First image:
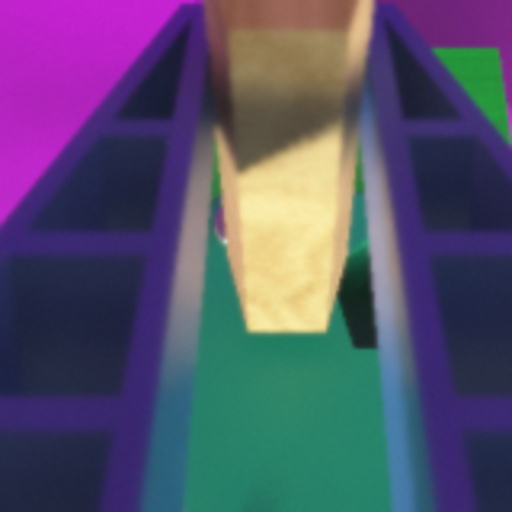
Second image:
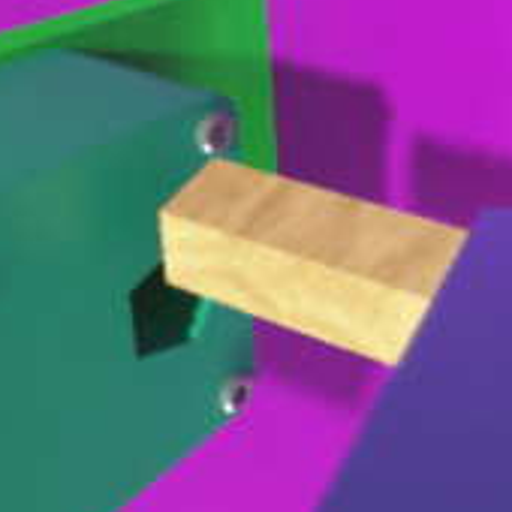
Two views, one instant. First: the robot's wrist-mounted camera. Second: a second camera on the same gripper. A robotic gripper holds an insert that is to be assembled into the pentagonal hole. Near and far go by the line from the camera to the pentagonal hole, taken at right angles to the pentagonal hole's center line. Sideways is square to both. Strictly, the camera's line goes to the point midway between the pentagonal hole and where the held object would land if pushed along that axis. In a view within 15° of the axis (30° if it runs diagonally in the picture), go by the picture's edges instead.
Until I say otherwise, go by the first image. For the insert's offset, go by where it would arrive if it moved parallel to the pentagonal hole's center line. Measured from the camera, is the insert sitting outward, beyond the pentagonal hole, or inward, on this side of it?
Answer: Inward
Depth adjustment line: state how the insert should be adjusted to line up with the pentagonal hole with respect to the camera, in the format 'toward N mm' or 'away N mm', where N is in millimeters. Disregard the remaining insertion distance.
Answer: away 2 mm
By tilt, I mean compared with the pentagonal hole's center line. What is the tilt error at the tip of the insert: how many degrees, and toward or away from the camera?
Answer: 3.2° toward the camera
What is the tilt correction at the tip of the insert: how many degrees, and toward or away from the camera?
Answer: 3.2° away from the camera
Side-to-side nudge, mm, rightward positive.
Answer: 15 mm
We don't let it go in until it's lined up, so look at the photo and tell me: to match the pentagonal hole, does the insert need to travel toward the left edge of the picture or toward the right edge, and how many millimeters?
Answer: Toward the right edge, 15 mm
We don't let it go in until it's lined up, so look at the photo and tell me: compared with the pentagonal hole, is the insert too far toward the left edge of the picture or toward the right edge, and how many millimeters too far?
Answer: Toward the left edge, 15 mm
